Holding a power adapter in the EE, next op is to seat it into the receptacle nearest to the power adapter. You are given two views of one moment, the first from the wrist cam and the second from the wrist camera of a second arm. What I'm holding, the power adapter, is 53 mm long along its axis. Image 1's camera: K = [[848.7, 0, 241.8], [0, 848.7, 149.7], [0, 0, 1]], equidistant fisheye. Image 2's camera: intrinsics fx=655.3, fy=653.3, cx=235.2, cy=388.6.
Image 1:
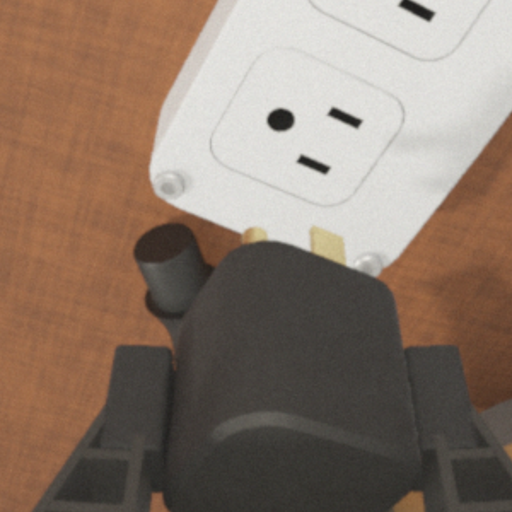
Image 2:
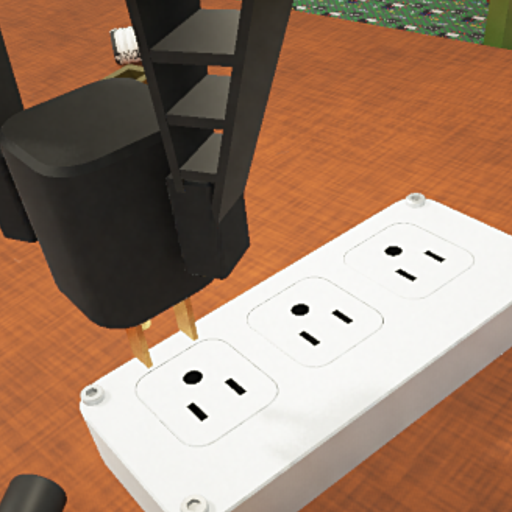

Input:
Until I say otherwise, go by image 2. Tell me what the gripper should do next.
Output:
Move the power adapter 9.1 mm right and 3.6 mm away from the camera. Then slide it straight in.
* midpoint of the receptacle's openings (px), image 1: [306, 131]
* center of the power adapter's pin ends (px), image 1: [284, 246]
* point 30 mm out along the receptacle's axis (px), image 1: [314, 227]
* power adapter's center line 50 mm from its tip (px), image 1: [290, 478]
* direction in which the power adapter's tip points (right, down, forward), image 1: [0.02, -0.56, 0.83]
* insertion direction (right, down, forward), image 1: [0.02, -0.56, 0.83]
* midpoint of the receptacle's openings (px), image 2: [205, 388]
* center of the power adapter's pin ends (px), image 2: [154, 337]
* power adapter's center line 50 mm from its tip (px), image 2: [97, 135]
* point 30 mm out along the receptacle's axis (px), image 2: [185, 303]
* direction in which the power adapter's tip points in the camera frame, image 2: [0.12, 0.68, 0.73]
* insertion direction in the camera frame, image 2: [0.12, 0.67, 0.73]
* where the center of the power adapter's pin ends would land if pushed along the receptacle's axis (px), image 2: [174, 406]
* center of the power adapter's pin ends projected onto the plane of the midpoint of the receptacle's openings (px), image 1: [281, 166]
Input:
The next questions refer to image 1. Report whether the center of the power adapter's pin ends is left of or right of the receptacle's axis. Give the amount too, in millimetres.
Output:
left, 5.4 mm
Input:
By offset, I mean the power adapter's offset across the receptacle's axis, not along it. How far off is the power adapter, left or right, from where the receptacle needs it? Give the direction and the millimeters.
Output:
5.4 mm left
